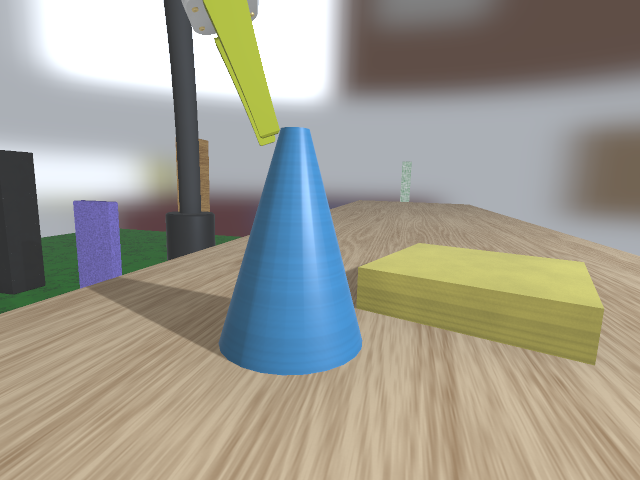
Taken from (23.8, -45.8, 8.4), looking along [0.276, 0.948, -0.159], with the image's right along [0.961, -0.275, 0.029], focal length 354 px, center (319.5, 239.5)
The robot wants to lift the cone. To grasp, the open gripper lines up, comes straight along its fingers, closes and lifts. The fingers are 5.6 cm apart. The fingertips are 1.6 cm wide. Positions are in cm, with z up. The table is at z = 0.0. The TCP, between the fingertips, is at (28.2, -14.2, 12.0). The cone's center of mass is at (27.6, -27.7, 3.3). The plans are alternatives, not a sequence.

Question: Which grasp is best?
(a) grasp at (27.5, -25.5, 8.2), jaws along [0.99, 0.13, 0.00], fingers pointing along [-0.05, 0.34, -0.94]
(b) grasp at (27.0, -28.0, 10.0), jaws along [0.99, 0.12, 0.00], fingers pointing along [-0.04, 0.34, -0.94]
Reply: (b)
